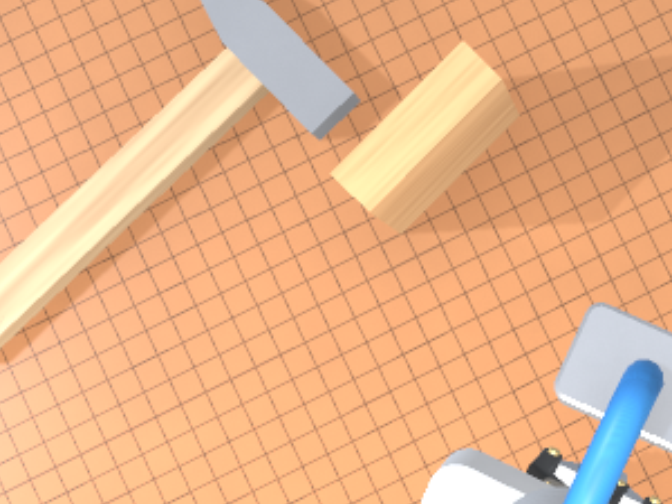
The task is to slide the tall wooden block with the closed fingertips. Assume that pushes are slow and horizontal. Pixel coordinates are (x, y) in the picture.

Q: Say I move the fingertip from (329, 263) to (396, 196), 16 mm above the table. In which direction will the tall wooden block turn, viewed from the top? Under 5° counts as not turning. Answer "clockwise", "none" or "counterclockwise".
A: none
